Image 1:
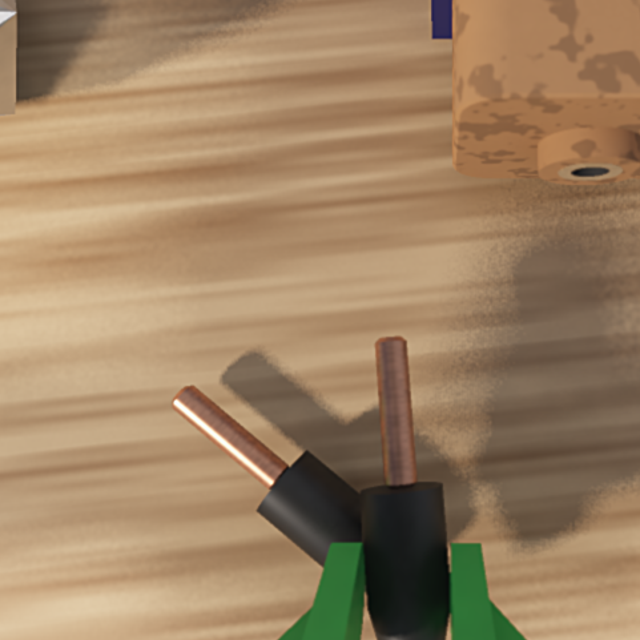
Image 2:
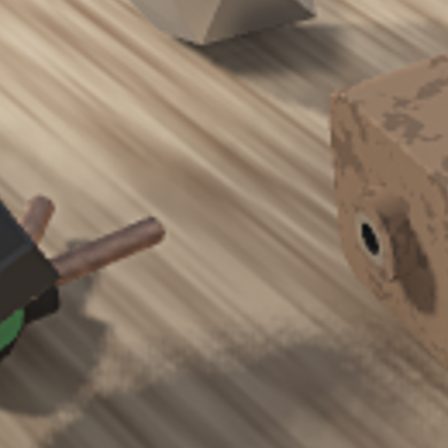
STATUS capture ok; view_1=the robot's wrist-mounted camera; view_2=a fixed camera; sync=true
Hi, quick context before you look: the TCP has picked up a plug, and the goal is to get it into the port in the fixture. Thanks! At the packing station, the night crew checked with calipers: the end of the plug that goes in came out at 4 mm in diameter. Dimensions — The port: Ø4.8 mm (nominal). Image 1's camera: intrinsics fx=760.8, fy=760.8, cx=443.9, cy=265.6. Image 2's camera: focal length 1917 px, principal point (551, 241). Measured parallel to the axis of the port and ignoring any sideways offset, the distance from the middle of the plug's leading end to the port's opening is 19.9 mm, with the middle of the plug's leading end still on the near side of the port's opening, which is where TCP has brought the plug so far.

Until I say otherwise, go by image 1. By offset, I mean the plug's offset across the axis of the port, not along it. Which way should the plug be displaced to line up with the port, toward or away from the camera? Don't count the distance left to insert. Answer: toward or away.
toward
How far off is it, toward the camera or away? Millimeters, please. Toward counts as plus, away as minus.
-2.7 mm
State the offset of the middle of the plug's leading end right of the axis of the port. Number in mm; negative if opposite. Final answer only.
-24.7
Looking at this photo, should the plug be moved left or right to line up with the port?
It should be moved right.
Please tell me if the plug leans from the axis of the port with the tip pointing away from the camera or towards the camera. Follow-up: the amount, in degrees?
0.0°
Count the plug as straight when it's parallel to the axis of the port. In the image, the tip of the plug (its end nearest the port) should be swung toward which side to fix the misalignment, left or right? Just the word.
right
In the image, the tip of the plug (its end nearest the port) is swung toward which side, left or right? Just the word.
left
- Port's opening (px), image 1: (590, 171)
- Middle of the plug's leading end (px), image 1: (390, 337)
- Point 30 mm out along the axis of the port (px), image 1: (598, 422)
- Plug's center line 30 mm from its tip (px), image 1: (409, 593)
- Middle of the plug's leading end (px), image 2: (159, 227)
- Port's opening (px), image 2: (370, 239)
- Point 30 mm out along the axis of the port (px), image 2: (164, 319)
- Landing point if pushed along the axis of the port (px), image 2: (286, 181)
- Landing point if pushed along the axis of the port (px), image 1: (392, 181)
